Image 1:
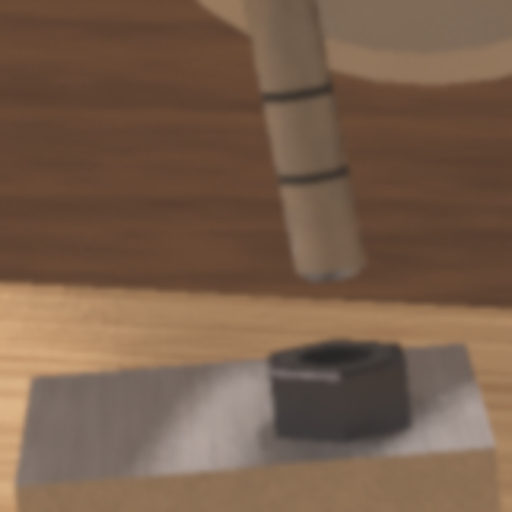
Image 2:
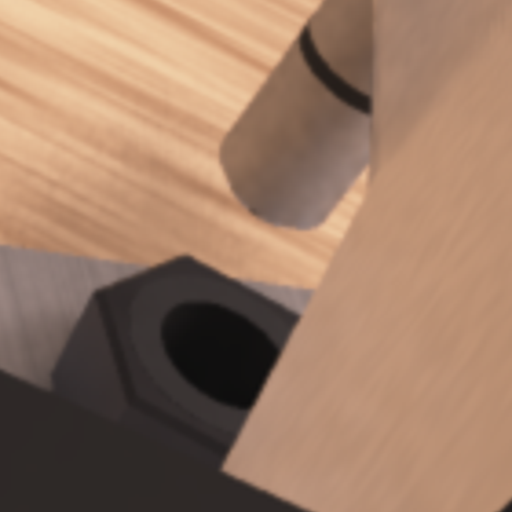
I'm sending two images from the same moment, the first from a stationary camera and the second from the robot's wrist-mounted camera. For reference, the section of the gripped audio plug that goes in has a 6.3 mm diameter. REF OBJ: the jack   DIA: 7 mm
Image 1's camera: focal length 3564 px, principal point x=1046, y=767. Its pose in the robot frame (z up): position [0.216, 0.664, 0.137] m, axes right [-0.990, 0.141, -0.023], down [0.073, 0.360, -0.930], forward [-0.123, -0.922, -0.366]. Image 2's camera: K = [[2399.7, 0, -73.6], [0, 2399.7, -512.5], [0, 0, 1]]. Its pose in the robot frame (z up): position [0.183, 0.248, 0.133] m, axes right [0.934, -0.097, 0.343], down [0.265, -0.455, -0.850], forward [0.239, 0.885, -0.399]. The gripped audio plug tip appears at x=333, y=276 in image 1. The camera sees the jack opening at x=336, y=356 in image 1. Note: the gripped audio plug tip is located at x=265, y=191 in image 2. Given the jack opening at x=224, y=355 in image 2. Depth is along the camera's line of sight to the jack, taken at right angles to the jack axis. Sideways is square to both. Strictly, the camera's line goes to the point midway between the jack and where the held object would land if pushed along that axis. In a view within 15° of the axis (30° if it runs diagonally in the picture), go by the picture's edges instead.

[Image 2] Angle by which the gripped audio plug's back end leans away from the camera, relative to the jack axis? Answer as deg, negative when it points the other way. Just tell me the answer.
0
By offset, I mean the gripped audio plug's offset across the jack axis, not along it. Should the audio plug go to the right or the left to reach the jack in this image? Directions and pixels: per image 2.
The right
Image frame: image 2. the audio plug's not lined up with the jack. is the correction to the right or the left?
to the right
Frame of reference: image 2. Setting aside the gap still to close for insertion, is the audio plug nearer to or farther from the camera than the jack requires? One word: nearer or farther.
farther
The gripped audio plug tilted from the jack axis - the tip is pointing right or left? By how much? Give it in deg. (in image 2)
6° left
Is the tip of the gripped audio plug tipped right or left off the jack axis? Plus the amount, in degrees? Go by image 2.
6° left
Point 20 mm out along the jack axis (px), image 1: x=315, y=143
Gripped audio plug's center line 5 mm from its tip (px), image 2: x=314, y=124
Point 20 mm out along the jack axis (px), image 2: x=389, y=57
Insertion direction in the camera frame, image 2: [-0.34, 0.85, 0.40]
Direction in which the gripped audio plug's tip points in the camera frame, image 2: [-0.44, 0.79, 0.43]
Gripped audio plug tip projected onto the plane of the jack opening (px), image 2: x=201, y=308
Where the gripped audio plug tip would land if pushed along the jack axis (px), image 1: x=342, y=363
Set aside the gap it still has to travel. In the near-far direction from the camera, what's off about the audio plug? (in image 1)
It's too near the camera.
